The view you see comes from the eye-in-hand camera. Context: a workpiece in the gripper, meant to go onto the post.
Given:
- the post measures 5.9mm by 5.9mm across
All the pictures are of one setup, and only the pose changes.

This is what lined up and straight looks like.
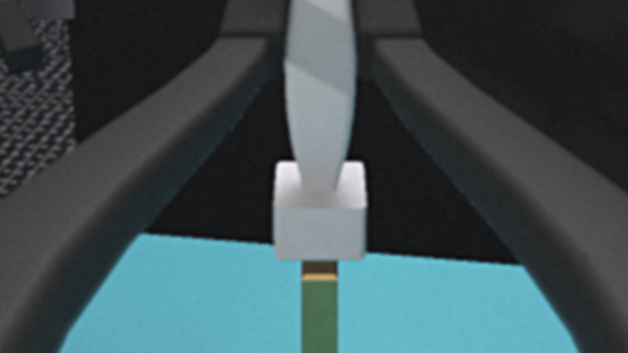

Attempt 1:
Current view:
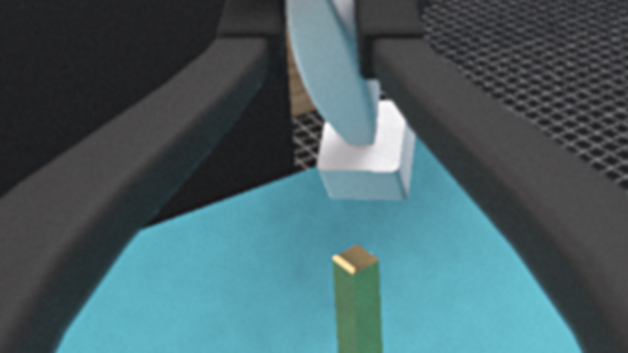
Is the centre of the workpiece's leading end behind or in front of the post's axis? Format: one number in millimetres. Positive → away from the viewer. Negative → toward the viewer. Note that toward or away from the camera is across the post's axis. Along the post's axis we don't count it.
2

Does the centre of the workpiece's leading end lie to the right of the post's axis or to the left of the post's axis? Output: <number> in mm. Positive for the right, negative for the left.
4

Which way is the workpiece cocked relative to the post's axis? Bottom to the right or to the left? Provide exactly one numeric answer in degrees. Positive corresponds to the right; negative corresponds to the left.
10

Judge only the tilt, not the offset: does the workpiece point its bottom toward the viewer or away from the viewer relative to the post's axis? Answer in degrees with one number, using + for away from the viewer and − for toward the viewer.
23

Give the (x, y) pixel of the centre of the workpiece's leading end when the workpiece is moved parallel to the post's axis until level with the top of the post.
(376, 247)

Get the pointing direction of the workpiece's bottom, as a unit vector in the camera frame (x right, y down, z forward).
[0.23, 0.74, 0.63]

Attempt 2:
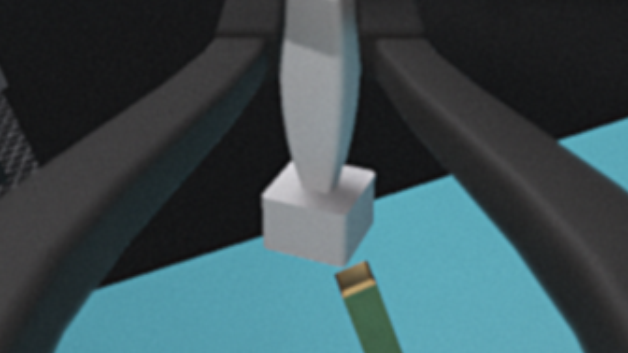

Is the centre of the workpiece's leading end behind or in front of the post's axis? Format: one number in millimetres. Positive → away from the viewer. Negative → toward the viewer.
0

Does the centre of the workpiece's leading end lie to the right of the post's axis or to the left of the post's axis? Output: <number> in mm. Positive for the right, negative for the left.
-3

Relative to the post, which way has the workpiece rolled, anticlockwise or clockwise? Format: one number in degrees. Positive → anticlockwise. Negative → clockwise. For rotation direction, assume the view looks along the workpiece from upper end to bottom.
-34

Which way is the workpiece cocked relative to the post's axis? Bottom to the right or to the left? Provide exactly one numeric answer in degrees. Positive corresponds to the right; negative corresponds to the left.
-19

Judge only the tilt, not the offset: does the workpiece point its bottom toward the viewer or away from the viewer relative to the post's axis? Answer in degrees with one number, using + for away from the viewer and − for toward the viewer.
-1

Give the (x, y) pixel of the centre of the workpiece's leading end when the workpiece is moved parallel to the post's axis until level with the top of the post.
(338, 283)

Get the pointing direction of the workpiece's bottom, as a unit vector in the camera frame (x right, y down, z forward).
[0.00, 0.97, 0.25]
